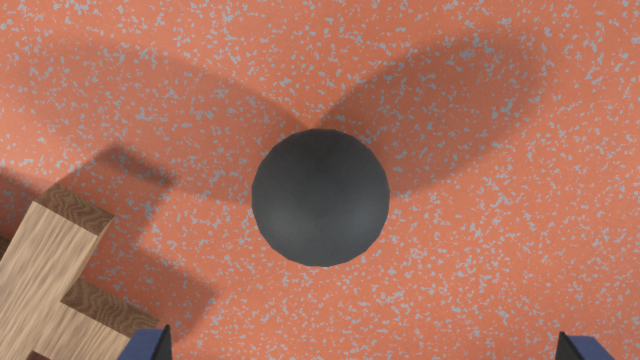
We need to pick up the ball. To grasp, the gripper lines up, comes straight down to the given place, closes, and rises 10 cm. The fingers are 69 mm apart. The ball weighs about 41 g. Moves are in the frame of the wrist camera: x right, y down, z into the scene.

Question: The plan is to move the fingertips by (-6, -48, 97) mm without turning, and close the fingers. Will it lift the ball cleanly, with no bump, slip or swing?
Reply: No

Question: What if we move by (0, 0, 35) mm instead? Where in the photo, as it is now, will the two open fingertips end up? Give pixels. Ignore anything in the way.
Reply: (208, 304) and (497, 309)

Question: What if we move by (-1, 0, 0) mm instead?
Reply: (167, 345) and (551, 351)

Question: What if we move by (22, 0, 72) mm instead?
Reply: (304, 278) and (533, 282)
